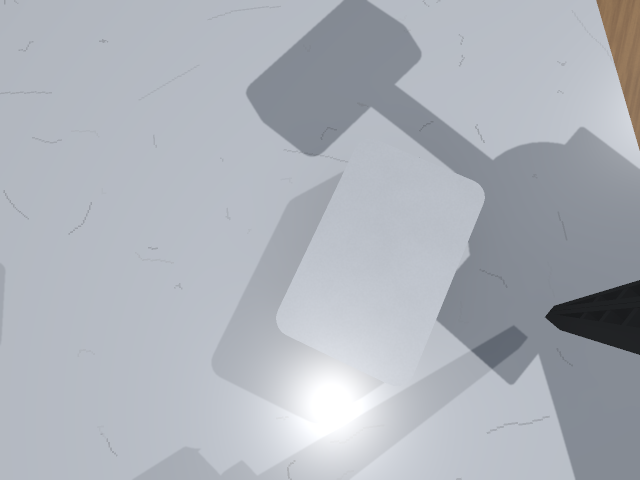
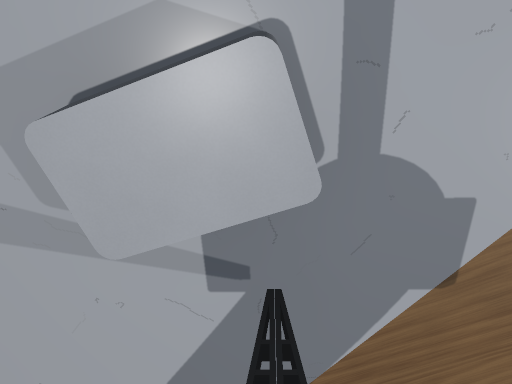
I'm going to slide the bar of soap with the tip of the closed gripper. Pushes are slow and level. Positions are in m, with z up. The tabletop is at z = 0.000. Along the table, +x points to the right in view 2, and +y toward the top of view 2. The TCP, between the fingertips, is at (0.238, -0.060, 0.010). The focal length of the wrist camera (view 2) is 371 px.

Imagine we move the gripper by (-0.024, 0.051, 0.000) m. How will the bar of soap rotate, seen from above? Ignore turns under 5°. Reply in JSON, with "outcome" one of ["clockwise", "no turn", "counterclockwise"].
{"outcome": "no turn"}

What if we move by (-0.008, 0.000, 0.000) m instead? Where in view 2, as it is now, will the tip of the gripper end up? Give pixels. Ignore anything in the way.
(256, 295)
